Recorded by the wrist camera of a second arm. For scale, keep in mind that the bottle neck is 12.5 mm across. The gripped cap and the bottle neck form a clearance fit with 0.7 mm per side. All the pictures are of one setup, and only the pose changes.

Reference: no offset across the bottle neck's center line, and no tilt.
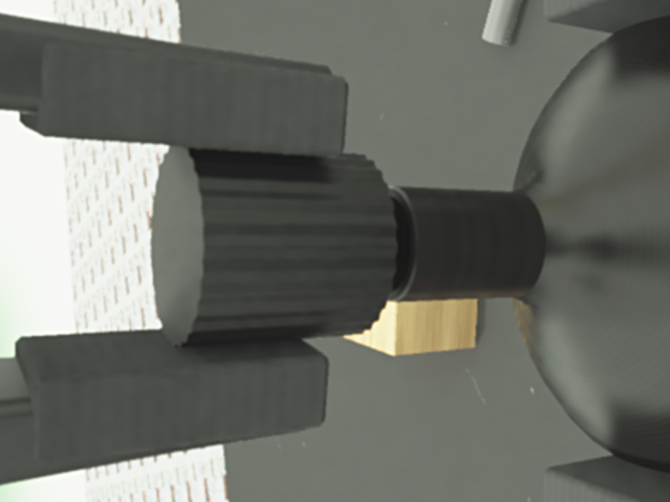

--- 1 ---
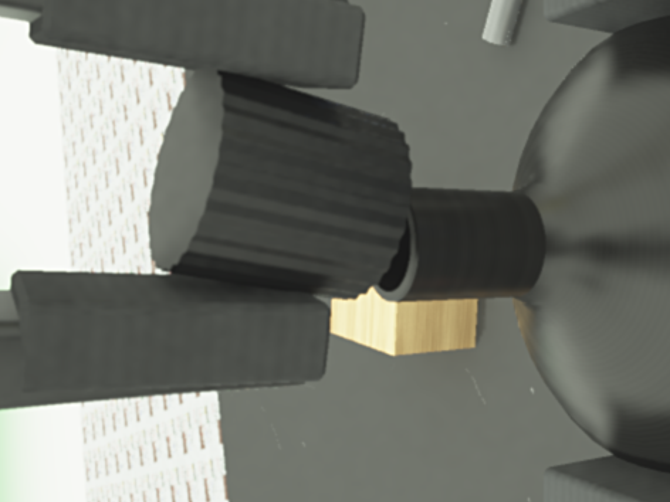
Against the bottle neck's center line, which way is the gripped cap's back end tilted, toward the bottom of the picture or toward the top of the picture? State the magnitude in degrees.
10.5° up

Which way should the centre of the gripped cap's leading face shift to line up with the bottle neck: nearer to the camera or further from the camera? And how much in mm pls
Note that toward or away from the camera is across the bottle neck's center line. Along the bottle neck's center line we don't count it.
2.7 mm further

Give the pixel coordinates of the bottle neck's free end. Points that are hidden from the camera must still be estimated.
(387,244)

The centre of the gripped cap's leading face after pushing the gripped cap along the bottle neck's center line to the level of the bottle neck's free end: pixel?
(400,209)

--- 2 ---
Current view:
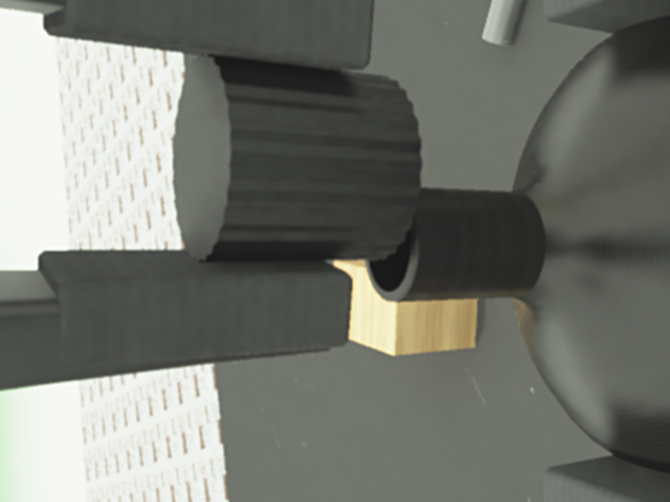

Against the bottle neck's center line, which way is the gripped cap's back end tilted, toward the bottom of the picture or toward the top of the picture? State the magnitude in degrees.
0.0°

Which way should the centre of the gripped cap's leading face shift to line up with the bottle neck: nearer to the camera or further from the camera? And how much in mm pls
1.7 mm further

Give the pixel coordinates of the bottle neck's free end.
(387,244)

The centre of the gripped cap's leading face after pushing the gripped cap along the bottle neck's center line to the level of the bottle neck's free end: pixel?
(397,169)

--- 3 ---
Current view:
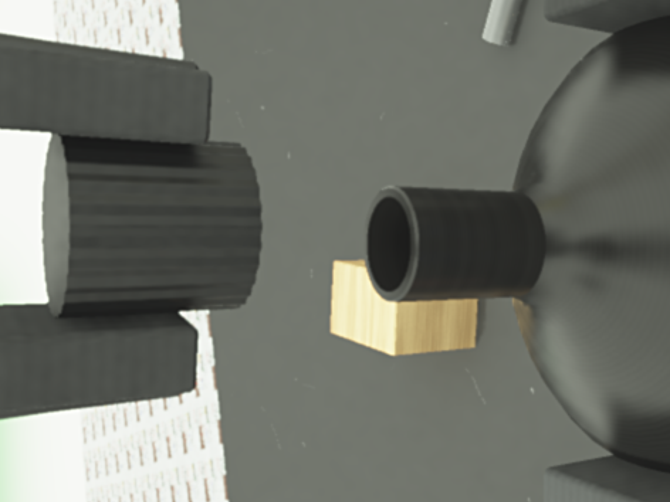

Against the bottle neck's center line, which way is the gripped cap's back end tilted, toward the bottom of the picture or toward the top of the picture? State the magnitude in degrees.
0.4° down

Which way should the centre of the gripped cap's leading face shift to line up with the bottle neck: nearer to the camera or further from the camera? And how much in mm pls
14.9 mm nearer

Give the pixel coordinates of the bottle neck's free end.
(387,244)

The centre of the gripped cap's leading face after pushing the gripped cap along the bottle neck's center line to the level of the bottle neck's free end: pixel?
(330,227)

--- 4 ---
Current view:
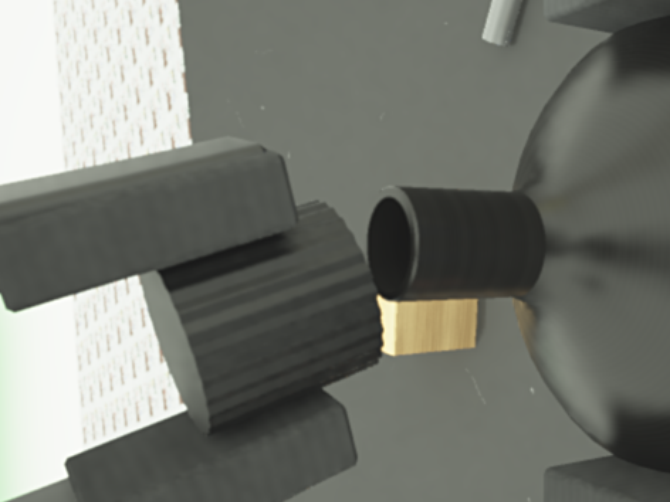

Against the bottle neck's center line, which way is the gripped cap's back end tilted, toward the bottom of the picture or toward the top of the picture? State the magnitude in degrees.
17.4° down

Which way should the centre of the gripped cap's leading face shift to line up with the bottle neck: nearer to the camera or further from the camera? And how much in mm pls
3.4 mm nearer

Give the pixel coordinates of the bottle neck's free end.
(387,244)

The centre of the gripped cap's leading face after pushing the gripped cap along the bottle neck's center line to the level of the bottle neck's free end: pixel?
(374,283)

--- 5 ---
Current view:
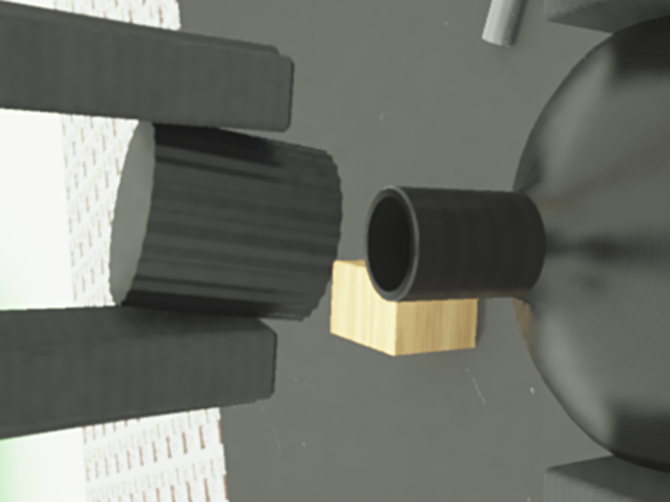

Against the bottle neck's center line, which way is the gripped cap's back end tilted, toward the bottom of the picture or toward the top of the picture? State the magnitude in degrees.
7.7° up

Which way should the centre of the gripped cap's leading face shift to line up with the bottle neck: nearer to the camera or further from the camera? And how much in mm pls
6.6 mm nearer

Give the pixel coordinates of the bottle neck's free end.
(387,244)

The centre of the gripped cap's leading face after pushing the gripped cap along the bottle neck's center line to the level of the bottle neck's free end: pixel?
(360,235)
